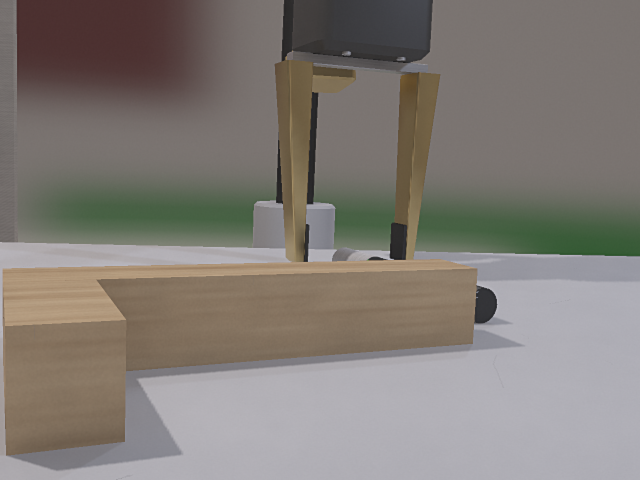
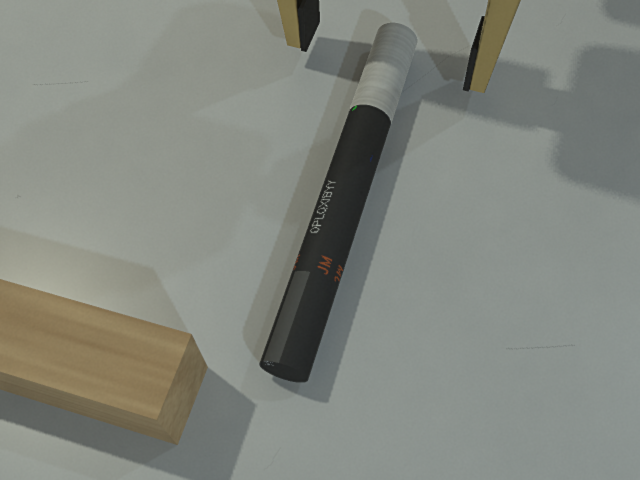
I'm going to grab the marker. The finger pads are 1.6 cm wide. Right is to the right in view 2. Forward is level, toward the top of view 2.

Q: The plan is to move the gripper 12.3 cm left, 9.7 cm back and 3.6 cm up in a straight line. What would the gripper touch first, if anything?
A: Nothing
